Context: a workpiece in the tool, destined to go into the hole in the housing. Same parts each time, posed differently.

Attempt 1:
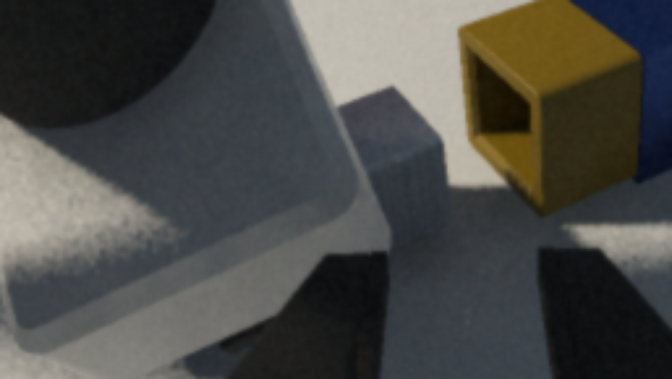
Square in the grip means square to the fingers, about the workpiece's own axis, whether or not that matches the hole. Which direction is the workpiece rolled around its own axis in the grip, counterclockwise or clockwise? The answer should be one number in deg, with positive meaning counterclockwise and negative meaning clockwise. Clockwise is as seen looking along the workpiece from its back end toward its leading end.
25
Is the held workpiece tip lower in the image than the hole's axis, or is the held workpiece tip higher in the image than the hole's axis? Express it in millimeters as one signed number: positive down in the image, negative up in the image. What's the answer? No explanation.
0.1
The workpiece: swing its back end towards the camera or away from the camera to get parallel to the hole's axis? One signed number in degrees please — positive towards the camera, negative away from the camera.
0
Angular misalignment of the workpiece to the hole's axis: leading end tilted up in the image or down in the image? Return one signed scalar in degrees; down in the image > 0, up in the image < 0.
0
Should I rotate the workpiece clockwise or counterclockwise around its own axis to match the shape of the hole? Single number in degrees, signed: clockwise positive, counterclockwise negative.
0
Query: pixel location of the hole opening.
[499, 122]

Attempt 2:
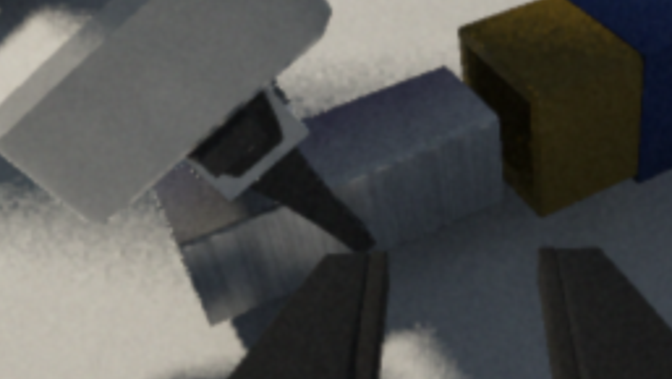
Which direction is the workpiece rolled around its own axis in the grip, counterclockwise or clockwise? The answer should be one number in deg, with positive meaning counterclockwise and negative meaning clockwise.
0
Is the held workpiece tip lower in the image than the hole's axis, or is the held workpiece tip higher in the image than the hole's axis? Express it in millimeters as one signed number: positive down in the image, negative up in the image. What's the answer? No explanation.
0.0
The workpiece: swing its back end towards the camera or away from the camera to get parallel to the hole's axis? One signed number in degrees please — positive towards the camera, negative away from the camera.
0
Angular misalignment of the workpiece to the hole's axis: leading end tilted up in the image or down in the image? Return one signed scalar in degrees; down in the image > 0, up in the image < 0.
0
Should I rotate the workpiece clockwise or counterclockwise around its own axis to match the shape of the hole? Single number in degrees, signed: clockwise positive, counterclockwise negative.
0
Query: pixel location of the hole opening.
[499, 122]

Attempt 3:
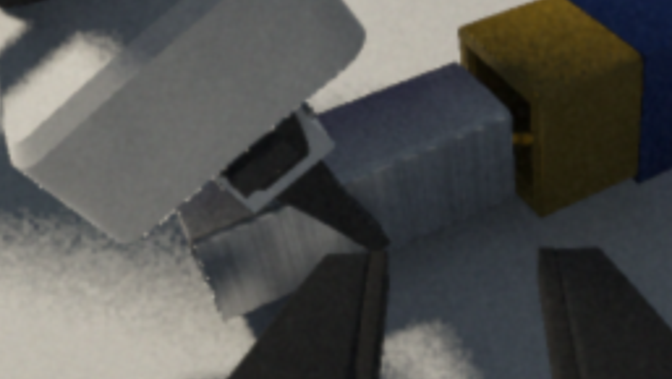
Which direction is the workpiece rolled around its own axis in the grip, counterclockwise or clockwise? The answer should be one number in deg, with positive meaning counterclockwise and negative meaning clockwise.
4
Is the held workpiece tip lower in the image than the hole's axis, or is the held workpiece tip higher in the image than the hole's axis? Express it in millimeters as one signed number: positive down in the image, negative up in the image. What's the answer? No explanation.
0.0
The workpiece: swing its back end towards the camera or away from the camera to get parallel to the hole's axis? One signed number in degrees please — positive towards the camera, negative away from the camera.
0
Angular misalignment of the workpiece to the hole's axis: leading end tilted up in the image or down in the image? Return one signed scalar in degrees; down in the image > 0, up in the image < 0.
0
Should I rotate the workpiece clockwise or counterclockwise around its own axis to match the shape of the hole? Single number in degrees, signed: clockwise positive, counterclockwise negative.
0
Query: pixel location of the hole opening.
[499, 122]

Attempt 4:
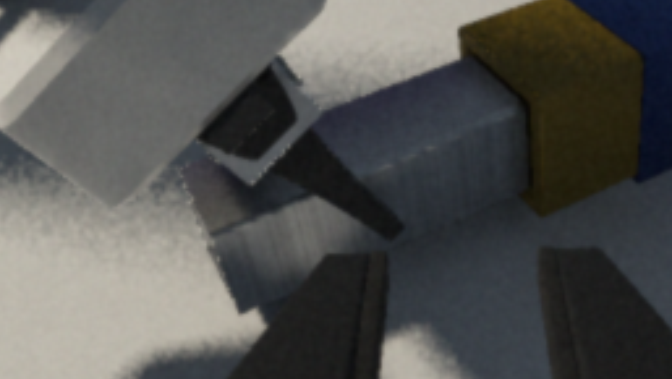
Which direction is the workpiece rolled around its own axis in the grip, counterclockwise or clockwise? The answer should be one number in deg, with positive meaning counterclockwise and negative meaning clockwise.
-4
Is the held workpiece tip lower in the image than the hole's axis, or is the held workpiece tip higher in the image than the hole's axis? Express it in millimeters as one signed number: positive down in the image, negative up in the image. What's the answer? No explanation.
-0.2
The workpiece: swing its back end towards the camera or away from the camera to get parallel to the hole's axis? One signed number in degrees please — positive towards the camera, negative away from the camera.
0
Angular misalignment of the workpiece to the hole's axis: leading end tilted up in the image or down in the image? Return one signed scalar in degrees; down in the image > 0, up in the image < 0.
0
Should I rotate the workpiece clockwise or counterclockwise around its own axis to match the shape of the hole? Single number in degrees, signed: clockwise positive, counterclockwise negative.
0
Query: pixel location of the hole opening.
[499, 122]

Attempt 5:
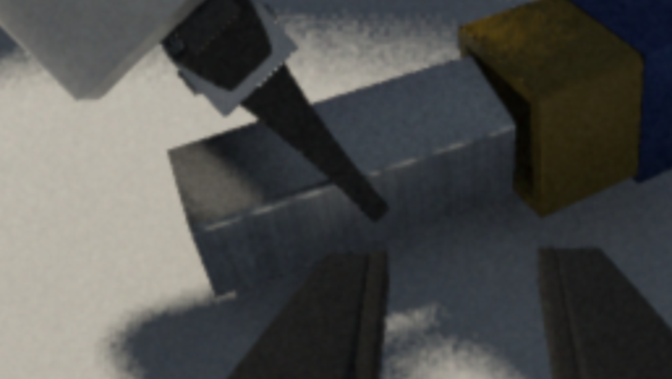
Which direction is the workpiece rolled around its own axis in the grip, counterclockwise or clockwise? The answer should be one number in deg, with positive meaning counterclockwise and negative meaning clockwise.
-26
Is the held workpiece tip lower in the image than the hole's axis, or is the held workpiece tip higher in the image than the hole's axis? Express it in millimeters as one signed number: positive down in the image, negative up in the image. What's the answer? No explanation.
-0.1
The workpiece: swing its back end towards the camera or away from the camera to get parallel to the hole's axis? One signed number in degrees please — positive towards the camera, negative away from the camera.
5
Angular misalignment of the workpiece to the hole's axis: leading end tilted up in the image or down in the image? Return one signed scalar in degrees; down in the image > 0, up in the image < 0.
4
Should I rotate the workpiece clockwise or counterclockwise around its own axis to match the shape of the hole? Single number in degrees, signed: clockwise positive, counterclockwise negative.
-9
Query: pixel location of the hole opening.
[499, 122]

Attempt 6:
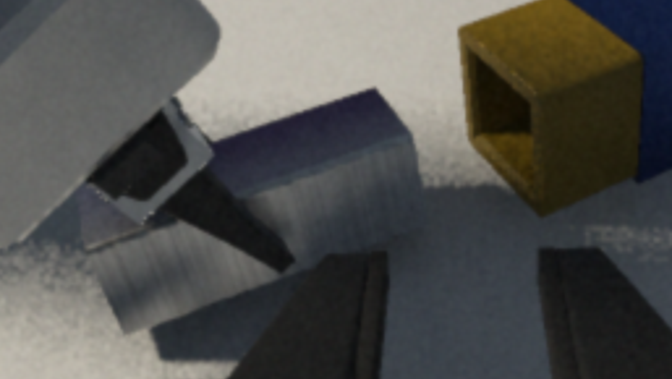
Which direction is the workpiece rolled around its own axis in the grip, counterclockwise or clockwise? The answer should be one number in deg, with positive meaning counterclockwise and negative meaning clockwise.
5
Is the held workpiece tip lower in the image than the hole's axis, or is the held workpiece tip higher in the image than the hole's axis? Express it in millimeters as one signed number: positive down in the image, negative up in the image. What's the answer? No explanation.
-1.8
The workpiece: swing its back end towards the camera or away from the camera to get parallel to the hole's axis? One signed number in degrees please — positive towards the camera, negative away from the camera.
3
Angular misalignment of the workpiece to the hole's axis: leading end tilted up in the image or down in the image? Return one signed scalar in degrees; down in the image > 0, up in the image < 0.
3
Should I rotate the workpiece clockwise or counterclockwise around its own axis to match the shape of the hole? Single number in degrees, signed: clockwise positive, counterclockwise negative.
5
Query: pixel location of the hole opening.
[499, 122]

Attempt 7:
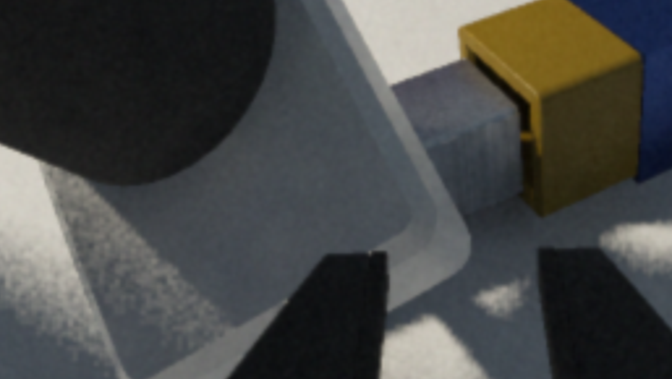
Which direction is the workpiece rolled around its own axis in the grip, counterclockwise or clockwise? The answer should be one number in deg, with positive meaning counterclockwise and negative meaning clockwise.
29
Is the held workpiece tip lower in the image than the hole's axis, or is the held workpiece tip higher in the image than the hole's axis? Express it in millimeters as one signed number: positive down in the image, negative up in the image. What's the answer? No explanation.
0.0
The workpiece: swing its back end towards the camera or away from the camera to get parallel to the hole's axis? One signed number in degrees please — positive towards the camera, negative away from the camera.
0
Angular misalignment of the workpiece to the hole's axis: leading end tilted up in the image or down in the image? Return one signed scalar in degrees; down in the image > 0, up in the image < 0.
0
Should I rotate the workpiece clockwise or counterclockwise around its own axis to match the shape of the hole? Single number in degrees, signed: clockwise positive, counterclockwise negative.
0
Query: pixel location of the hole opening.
[499, 122]

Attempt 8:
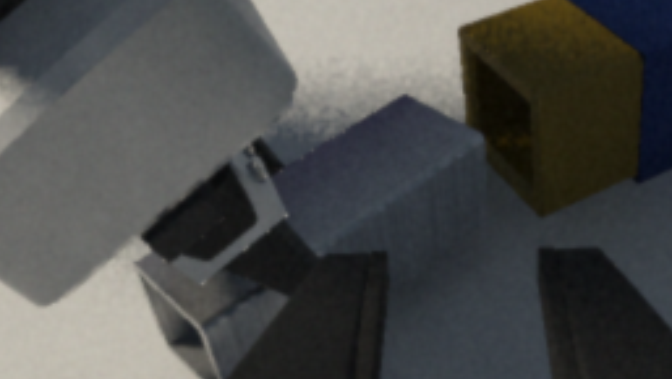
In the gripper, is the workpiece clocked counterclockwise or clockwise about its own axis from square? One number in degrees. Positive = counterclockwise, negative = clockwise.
0
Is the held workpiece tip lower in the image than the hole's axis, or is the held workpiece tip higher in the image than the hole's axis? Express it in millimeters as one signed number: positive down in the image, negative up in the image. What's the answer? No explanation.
3.4
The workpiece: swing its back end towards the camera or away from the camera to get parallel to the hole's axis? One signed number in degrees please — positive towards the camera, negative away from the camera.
-14
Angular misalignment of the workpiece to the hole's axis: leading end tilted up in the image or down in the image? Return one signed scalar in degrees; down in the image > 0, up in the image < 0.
-10
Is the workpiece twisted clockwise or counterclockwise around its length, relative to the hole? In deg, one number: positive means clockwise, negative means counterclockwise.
0
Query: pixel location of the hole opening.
[499, 122]
